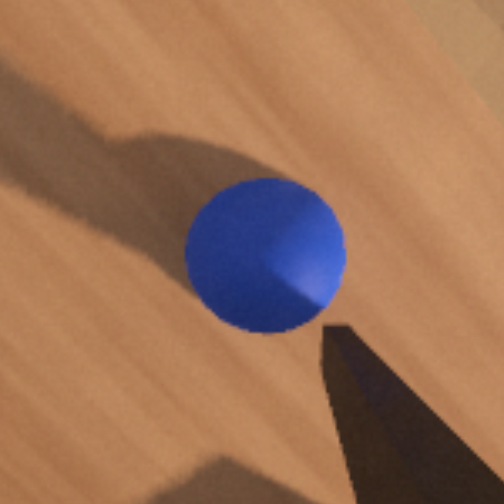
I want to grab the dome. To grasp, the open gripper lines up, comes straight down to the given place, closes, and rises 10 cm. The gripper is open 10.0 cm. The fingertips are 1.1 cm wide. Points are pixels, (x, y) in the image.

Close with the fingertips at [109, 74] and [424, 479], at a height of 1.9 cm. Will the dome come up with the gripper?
No.
